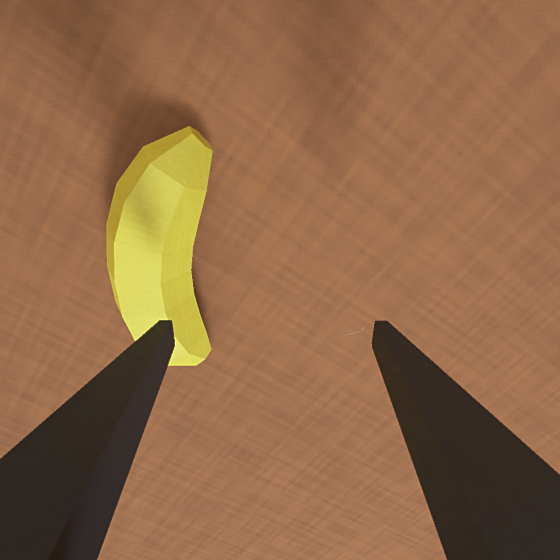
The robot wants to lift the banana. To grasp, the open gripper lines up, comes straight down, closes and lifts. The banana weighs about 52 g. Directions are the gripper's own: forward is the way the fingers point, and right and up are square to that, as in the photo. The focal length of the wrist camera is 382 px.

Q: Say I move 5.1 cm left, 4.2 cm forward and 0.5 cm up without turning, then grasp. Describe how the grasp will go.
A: It's held firmly, and lifts cleanly.
